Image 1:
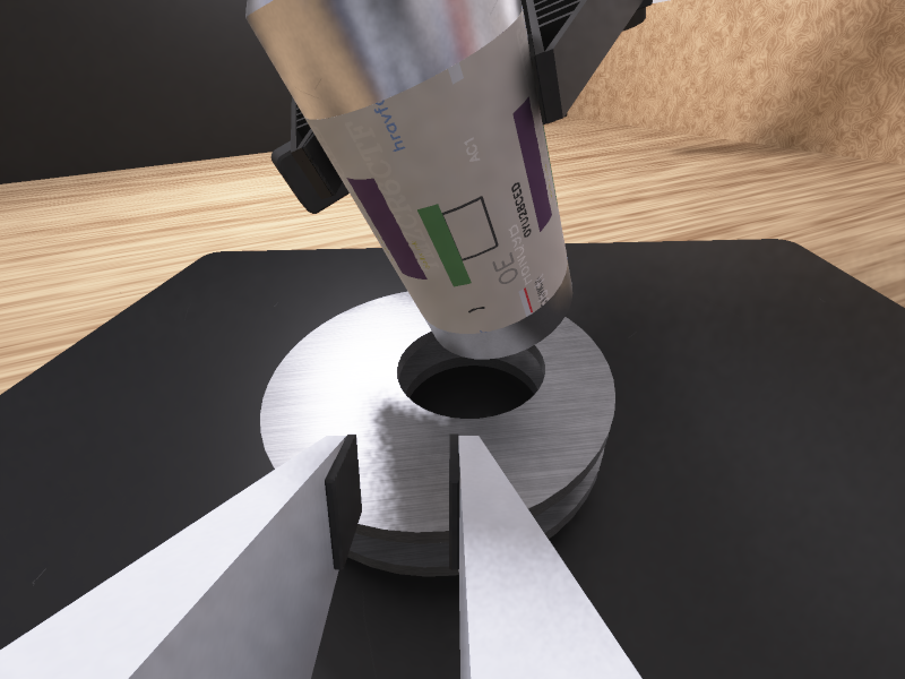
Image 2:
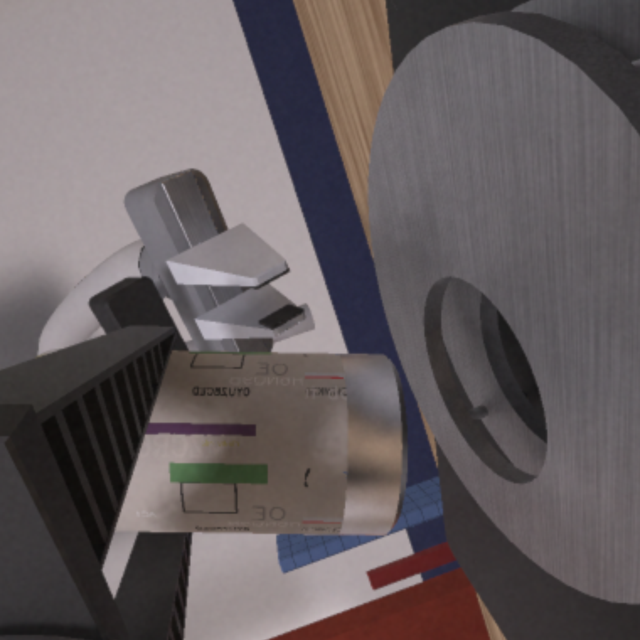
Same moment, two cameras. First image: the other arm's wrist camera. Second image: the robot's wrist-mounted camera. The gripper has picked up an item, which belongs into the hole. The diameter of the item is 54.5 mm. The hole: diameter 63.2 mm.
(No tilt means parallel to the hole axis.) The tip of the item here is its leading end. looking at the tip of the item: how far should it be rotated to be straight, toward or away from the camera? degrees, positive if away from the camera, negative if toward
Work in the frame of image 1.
-13°
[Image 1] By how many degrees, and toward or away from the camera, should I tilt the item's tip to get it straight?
13 degrees, toward the camera.
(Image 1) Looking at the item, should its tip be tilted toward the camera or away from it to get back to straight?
toward
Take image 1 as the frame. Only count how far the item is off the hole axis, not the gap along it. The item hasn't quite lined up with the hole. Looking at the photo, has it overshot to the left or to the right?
It has overshot to the right.
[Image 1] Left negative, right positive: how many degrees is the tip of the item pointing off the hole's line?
16°
